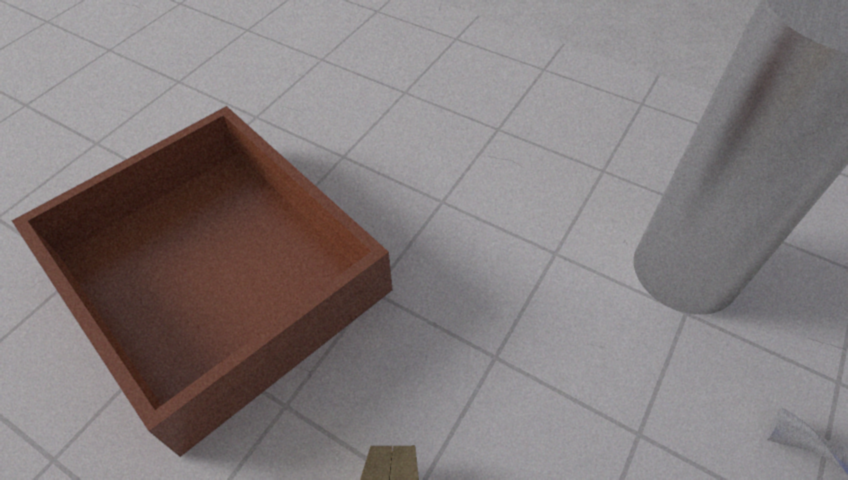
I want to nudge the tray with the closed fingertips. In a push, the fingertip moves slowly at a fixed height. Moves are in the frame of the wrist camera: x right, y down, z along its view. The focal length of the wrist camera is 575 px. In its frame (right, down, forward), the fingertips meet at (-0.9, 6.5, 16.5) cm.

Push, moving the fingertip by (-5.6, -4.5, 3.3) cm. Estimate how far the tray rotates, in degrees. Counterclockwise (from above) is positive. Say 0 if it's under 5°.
0

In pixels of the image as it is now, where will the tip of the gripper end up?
(237, 298)
